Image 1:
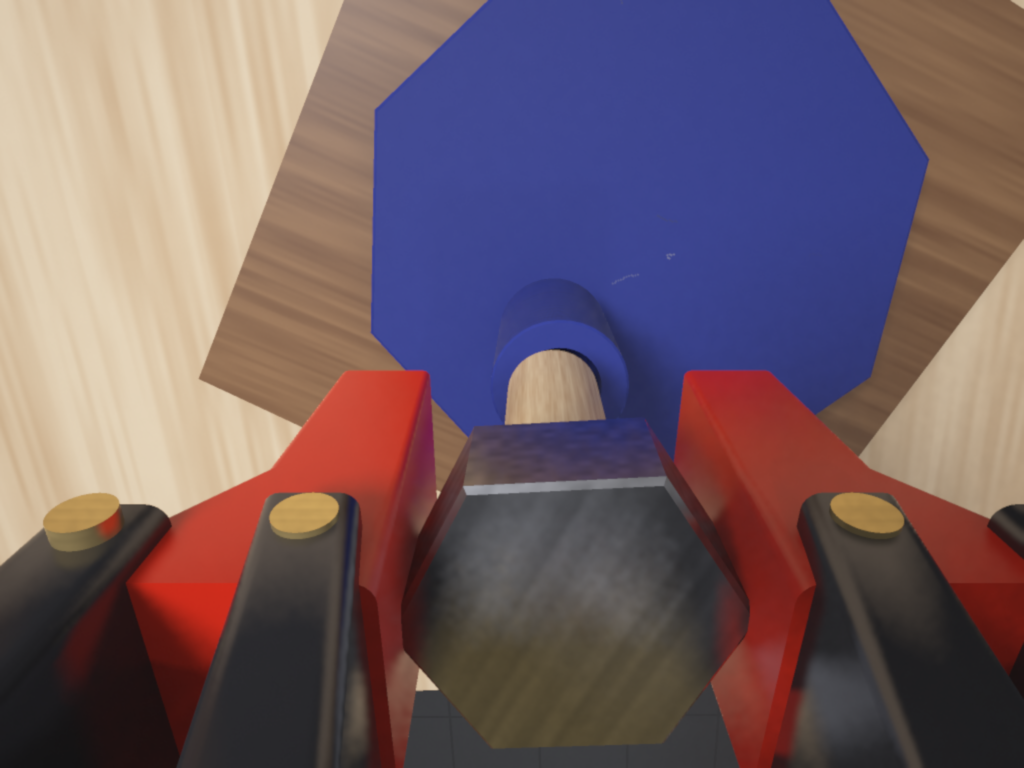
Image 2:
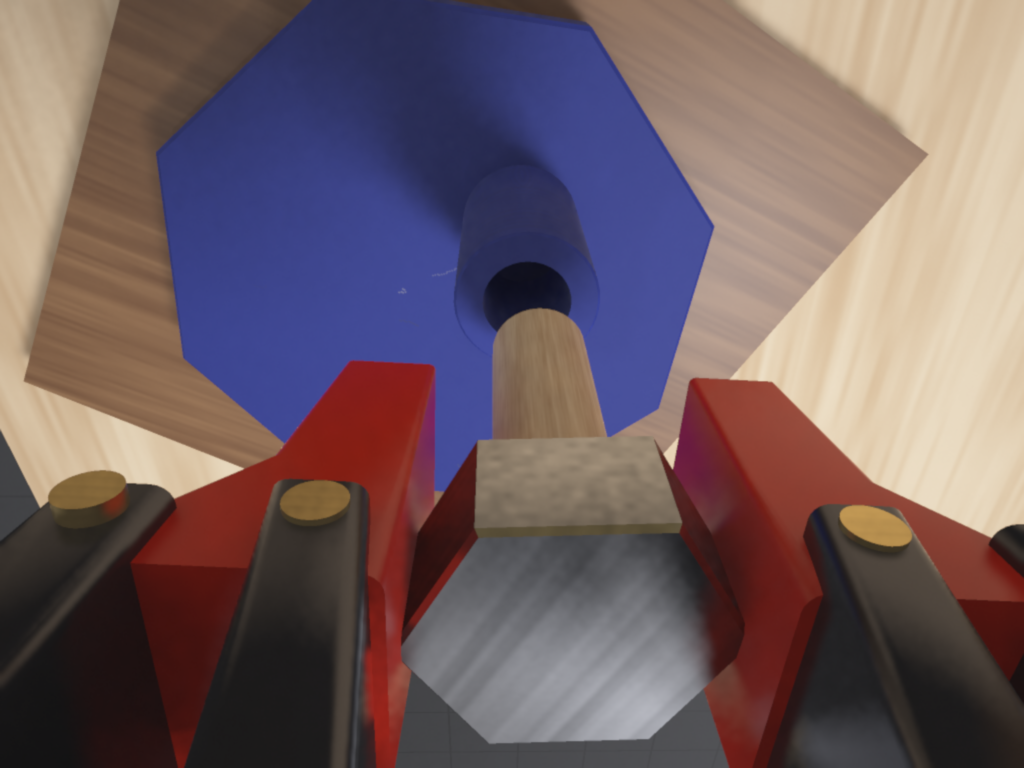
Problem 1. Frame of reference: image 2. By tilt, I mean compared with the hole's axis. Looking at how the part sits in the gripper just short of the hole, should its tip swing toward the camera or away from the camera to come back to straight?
Its tip should swing 2° toward the camera.
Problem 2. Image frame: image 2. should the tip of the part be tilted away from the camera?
no
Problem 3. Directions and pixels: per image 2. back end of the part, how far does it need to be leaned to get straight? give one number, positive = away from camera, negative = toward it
+2°
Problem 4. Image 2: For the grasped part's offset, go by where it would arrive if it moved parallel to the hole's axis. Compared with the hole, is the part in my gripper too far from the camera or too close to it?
It's too far from the camera.
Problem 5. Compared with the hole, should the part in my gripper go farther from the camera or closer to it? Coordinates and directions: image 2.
It should go closer to the camera.
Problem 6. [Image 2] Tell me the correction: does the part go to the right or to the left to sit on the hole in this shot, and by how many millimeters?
To the left, 1.1 millimeters
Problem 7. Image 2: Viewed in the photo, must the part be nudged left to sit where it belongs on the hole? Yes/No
Yes
